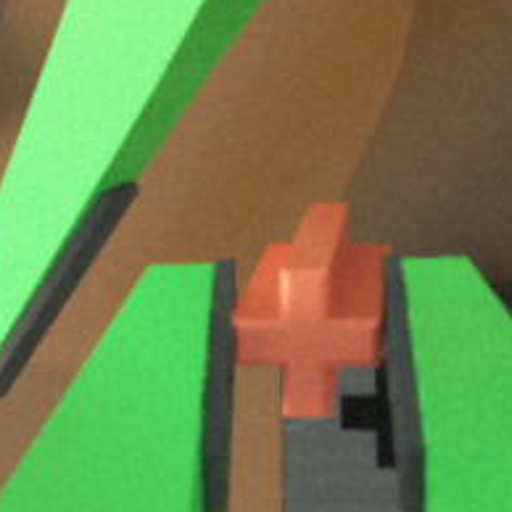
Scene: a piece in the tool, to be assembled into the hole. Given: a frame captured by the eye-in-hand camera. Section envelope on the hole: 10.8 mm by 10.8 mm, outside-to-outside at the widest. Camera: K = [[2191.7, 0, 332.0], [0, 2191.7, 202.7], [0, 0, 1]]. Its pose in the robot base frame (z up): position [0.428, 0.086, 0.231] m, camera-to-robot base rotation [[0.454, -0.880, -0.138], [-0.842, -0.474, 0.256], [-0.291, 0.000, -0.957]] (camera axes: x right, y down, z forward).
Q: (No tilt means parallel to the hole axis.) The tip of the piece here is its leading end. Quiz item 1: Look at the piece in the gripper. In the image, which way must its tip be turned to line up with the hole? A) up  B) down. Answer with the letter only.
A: B
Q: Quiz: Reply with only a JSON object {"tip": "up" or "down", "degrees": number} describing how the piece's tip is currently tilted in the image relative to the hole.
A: {"tip": "up", "degrees": 10}
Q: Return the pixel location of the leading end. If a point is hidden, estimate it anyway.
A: [329, 262]
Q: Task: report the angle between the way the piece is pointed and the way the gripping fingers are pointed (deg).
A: 15°
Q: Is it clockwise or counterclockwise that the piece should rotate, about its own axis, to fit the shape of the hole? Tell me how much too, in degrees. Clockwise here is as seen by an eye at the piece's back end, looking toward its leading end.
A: Counterclockwise, 2°
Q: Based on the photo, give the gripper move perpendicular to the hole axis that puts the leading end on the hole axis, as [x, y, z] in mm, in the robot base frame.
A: [-13.1, -7.6, 0.0]
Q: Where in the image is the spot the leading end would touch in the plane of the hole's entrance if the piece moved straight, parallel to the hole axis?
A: [389, 256]
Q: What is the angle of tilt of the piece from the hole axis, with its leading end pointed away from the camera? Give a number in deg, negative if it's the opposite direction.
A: 13
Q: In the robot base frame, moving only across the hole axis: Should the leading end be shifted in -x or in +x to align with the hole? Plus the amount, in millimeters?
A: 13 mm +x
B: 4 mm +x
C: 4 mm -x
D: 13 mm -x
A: D
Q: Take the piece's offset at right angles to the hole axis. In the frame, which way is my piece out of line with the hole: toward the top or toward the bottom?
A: top
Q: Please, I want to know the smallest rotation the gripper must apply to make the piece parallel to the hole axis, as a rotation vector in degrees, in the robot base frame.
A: [-16, -1, 0]
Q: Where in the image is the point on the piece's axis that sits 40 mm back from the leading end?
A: [305, 343]
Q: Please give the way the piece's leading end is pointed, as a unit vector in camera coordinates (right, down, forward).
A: [0.04, -0.12, 0.99]
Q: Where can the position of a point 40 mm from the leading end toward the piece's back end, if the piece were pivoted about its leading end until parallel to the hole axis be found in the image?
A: [165, 276]
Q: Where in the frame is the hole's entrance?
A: [393, 412]
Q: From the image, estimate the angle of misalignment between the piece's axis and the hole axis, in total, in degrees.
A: 16°
